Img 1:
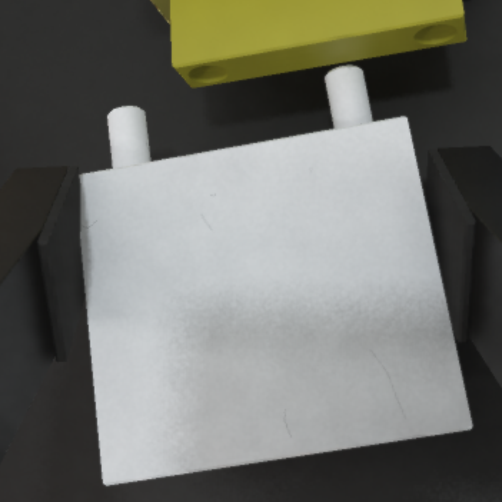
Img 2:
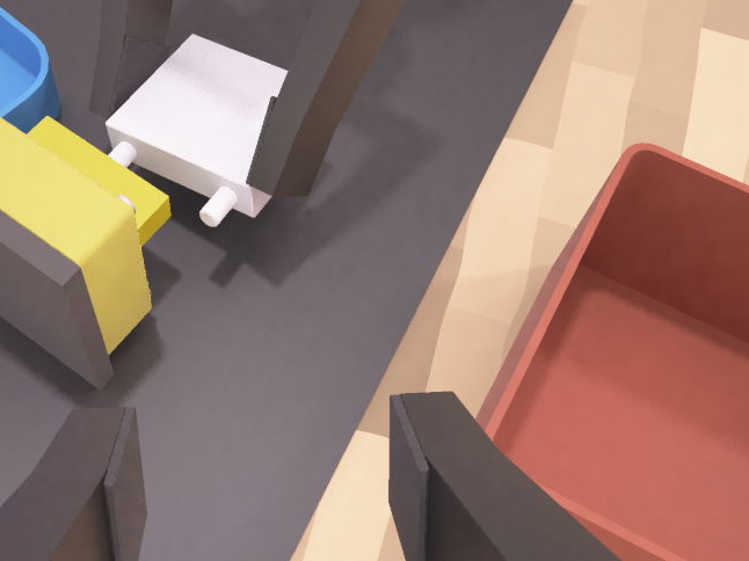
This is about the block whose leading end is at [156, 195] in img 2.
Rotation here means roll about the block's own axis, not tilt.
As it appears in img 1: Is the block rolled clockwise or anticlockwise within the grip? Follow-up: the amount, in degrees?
6 degrees anticlockwise
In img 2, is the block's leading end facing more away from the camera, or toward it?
Toward
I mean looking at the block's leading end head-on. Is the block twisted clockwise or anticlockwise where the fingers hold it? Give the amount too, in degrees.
6 degrees clockwise
